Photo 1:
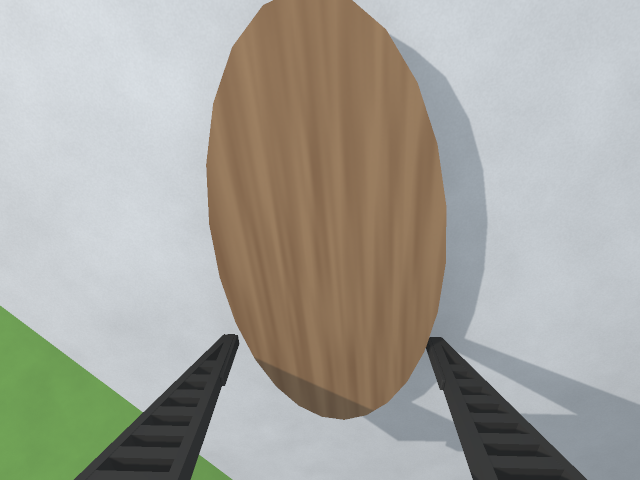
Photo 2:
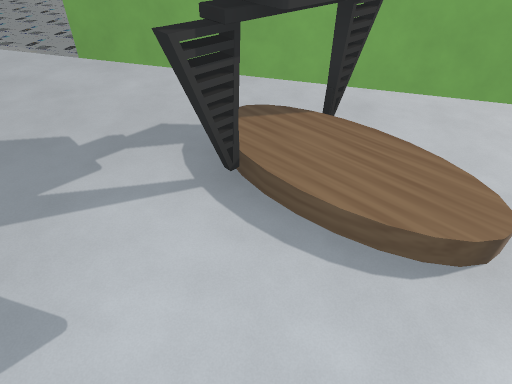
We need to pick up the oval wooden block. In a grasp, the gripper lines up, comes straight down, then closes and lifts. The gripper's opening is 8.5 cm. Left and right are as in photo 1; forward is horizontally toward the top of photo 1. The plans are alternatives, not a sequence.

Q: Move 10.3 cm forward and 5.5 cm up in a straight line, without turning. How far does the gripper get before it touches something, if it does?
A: All the way

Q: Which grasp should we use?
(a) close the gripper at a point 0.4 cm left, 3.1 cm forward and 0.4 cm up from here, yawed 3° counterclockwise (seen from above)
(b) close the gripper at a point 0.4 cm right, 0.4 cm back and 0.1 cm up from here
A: (b)

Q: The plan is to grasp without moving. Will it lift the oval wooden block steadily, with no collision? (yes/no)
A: yes

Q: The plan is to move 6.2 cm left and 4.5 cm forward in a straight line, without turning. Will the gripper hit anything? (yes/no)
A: yes

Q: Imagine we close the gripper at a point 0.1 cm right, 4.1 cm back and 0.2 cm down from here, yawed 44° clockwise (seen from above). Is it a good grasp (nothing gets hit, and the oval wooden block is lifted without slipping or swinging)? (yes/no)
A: no

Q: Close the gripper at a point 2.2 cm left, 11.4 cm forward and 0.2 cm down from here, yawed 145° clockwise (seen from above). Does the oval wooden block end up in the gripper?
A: No.
